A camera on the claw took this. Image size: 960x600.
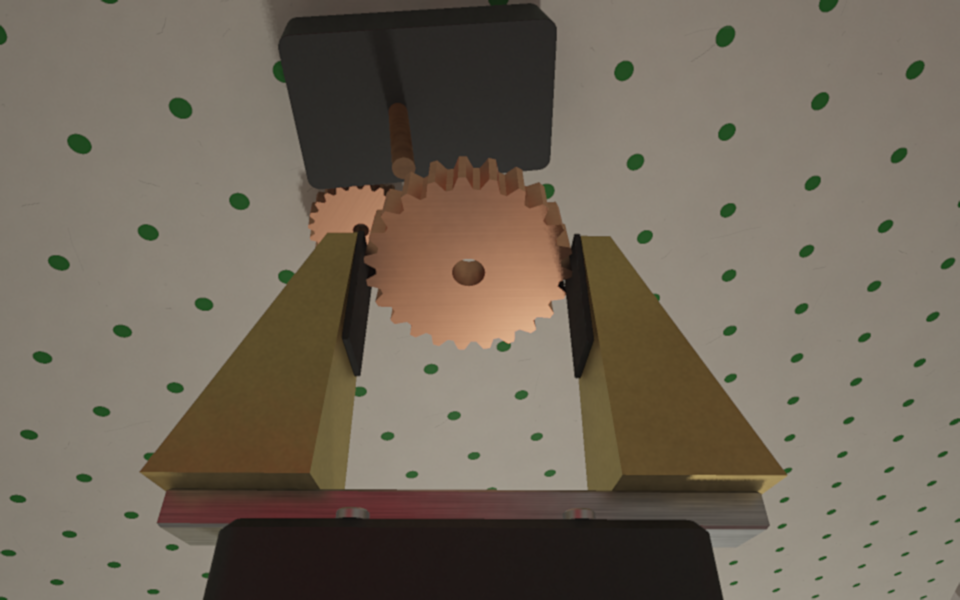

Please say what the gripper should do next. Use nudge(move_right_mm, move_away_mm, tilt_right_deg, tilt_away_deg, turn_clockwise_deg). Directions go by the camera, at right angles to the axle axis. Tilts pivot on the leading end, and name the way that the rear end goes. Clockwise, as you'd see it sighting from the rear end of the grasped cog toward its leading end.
nudge(-13.1, 2.9, 8, 1, 0)
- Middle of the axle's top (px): (403, 168)
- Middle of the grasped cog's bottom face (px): (468, 248)
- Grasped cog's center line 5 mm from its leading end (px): (468, 260)
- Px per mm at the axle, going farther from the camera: 3.1
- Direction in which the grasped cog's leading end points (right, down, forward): [-0.01, -0.61, 0.79]
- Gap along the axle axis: 52.4 mm
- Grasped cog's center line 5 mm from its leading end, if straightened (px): (471, 260)
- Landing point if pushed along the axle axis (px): (445, 152)
